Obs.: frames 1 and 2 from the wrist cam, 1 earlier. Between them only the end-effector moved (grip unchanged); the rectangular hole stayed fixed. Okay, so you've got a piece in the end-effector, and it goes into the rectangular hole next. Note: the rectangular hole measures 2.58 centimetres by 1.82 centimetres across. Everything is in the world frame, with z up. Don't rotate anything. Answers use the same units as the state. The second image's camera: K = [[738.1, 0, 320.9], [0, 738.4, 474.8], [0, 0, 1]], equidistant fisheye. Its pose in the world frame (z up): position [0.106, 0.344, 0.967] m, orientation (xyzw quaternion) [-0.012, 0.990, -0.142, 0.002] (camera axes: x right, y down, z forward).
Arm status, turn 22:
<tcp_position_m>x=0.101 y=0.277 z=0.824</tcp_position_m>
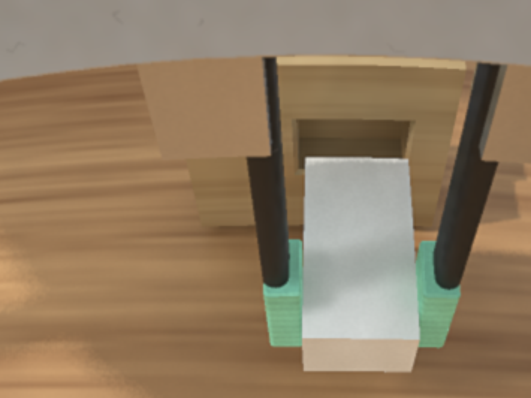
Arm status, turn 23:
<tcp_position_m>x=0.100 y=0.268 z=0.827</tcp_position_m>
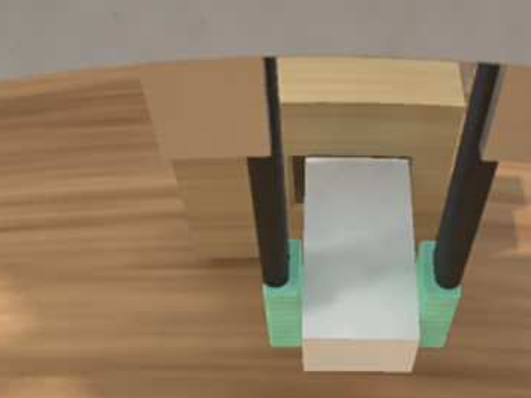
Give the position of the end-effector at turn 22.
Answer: x=0.101 y=0.277 z=0.824
